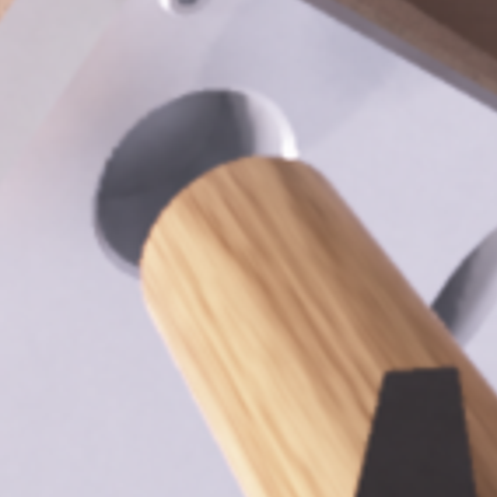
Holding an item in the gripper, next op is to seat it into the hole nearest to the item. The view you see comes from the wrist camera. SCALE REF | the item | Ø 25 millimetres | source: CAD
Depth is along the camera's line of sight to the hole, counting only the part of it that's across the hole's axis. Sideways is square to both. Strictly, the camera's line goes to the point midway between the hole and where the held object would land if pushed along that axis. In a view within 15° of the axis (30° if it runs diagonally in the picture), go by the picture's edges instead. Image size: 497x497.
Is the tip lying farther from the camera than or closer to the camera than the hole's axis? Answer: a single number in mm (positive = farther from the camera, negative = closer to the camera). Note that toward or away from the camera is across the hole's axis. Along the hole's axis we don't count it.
-1
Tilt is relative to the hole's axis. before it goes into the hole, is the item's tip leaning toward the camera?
no
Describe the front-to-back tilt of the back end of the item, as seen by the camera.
Leaning toward the camera
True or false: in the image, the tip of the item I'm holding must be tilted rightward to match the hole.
False
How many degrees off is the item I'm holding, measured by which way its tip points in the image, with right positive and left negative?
4.4°
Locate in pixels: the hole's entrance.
[197, 185]
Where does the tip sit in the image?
[246, 251]
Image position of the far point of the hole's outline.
[245, 242]
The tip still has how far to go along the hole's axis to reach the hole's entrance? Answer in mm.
16 mm
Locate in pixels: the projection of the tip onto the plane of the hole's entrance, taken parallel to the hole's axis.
[190, 185]
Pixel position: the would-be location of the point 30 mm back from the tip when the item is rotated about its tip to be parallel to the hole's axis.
[378, 408]
